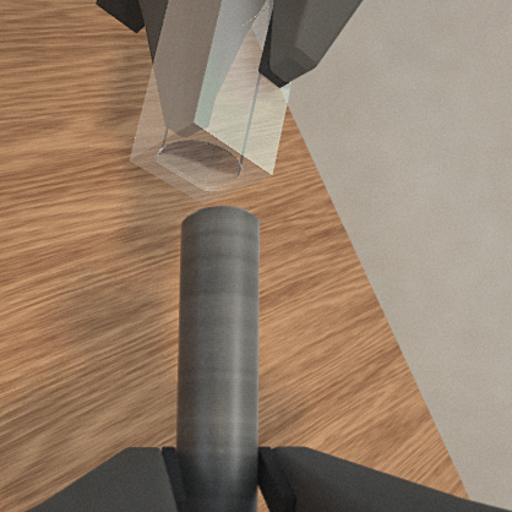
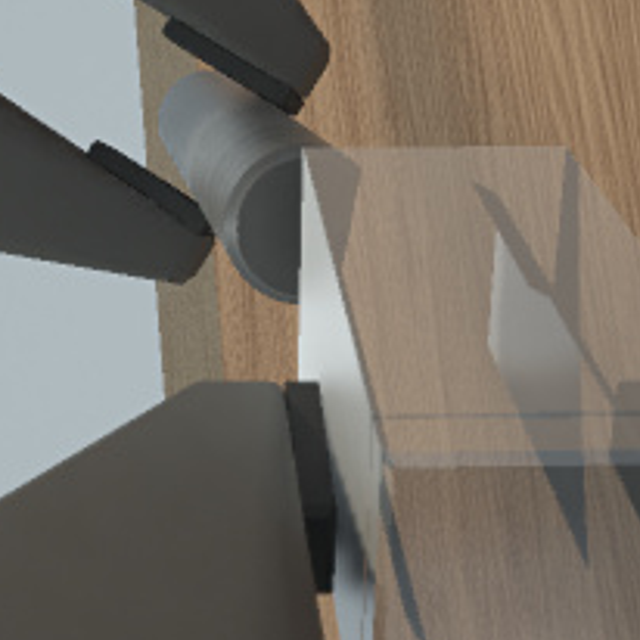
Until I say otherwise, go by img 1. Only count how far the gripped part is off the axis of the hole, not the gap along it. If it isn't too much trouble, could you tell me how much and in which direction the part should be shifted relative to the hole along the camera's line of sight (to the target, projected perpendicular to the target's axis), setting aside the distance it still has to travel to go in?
5.8 mm away from the camera
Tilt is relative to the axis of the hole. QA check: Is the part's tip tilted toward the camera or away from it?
The tip is tilted 2° toward the camera.
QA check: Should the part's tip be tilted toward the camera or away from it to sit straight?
The tip should be tilted 2° away from the camera.
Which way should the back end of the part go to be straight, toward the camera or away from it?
Toward the camera, by 2°.
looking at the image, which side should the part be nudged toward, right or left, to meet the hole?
left
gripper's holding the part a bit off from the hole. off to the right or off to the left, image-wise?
to the right
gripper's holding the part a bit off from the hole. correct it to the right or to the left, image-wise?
to the left
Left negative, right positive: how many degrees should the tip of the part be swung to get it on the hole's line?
11°
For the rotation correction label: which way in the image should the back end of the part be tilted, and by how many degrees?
Left, 11°
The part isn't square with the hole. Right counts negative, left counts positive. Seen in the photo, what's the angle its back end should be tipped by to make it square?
11°
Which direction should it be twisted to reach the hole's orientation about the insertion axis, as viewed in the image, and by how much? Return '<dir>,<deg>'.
clockwise,11
